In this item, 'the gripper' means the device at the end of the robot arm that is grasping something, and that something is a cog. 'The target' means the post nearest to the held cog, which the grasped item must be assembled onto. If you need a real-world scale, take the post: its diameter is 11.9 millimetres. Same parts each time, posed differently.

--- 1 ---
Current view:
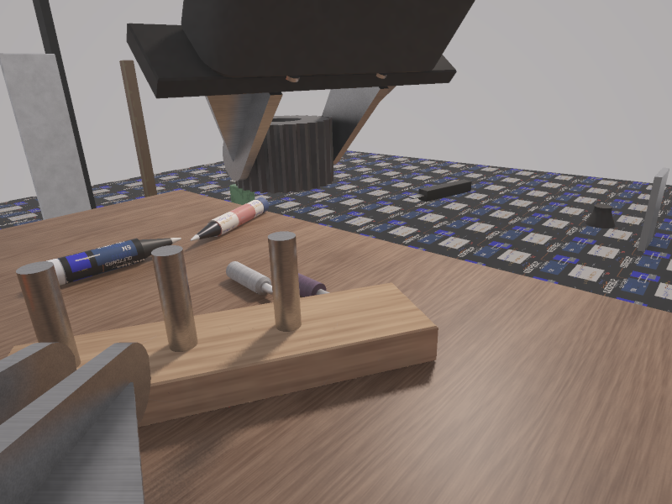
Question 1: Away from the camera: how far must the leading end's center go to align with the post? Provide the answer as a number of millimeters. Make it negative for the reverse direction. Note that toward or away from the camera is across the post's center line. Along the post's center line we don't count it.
+5
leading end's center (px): [285, 181]
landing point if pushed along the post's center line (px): [289, 239]
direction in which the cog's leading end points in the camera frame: [0.03, 0.93, 0.37]
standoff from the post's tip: 24 mm

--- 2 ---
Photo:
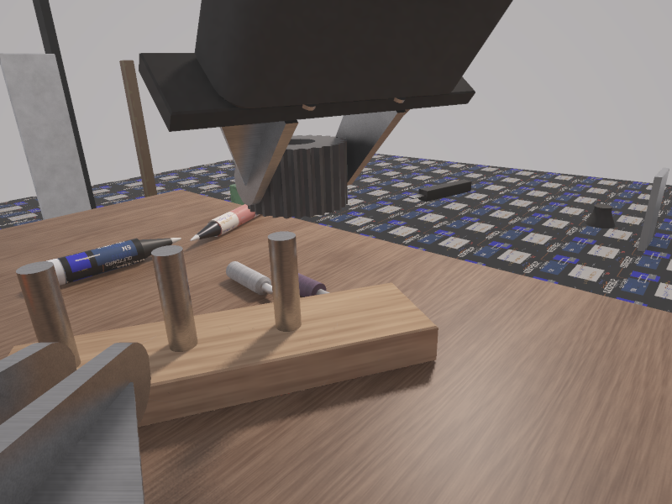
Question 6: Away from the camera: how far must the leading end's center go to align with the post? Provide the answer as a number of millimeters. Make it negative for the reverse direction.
+12
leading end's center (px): [298, 203]
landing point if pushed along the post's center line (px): [300, 244]
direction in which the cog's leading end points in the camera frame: [0.03, 0.93, 0.37]
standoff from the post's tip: 17 mm

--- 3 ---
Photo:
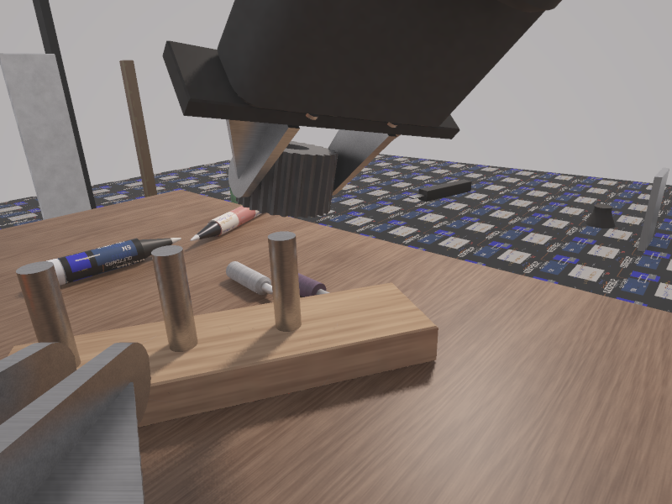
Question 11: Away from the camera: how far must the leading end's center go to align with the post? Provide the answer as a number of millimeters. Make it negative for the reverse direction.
+2
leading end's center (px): [283, 204]
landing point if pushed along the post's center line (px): [286, 236]
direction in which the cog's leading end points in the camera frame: [-0.14, 0.93, 0.33]
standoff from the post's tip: 14 mm

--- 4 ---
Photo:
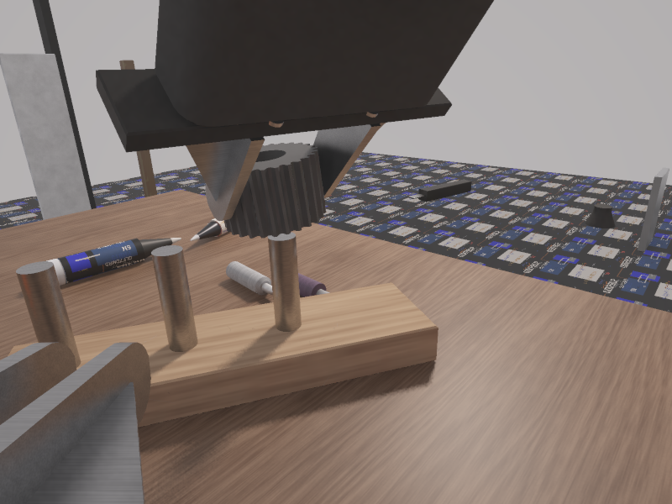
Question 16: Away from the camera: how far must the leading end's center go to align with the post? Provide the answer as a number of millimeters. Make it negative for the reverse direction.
+16
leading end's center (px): [276, 216]
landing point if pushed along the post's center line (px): [278, 249]
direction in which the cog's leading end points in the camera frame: [0.12, 0.89, 0.44]
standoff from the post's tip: 13 mm

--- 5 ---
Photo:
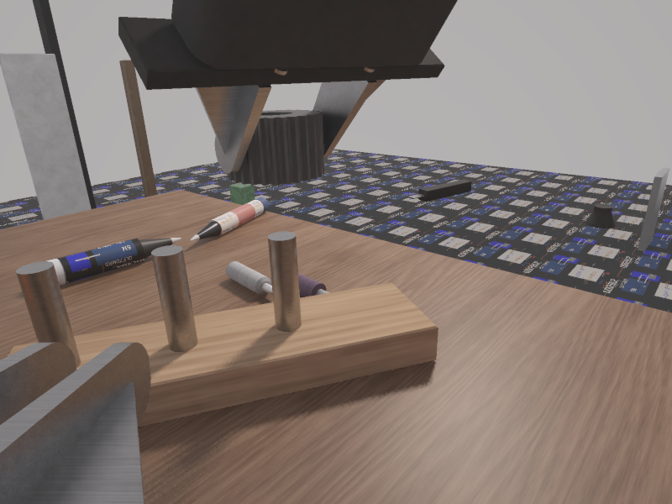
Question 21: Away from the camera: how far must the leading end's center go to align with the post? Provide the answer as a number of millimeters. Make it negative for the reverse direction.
0
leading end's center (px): [277, 174]
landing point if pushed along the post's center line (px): [281, 235]
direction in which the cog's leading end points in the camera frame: [0.03, 0.93, 0.37]
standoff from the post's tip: 26 mm

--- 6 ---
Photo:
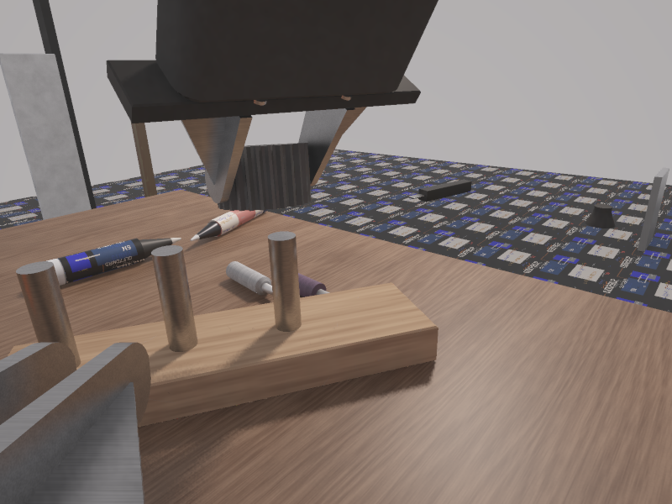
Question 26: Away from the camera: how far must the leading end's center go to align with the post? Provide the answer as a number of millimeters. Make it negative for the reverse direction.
-2
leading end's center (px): [265, 203]
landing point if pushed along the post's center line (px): [268, 235]
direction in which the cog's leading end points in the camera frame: [0.05, 0.97, 0.25]
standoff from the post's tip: 14 mm
